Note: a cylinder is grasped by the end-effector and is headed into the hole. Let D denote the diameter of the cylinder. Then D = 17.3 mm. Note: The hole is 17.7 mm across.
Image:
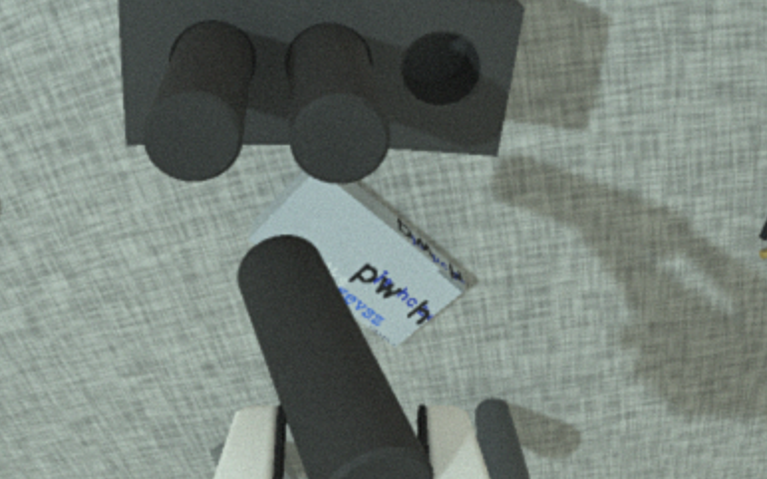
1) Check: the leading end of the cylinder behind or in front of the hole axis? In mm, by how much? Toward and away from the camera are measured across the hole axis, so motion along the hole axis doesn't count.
Behind, 20 mm
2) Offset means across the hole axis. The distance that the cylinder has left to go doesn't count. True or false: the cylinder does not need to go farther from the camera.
True
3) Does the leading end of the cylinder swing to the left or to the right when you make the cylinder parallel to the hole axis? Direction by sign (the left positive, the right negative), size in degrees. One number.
-13
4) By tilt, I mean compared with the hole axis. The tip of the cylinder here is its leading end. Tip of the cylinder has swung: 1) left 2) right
1
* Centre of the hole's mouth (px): [442, 70]
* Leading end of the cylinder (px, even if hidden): [279, 270]
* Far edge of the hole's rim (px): [447, 105]
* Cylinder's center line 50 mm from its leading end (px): [356, 444]
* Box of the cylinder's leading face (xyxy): [240, 236, 317, 303]
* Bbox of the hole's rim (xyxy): [402, 33, 481, 106]
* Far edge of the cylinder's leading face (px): [288, 301]
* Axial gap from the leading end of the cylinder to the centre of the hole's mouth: 38 mm
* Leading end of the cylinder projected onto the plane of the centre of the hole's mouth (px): [280, 183]
